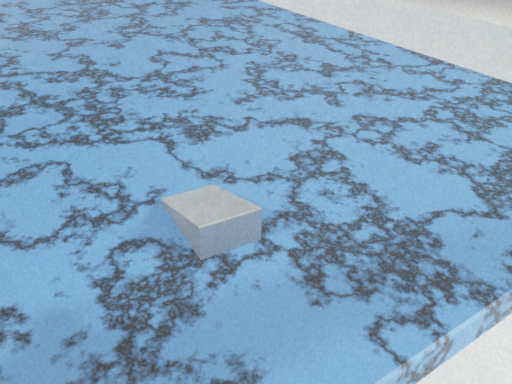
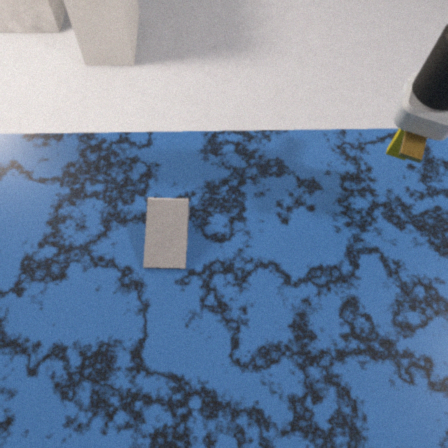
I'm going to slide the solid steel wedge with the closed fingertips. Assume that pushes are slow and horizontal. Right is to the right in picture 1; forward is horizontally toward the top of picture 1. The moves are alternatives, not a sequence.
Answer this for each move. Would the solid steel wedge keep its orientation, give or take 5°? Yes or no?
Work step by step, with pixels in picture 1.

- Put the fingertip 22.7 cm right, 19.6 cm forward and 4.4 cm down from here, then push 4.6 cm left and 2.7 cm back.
Center of mass: [213, 217]
Path: [279, 226] to [210, 249]
Looking along the push, its line passes 2.5 cm left of the center of mass.
Pushing on the left turns it clockwise.
Answer: No

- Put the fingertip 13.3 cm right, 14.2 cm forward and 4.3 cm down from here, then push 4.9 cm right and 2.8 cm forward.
Center of mass: [213, 217]
Path: [125, 275] to [212, 246]
Looking along the push, its line passes 2.5 cm right of the center of mass.
Pushing on the right turns it counterclockwise.
Answer: No
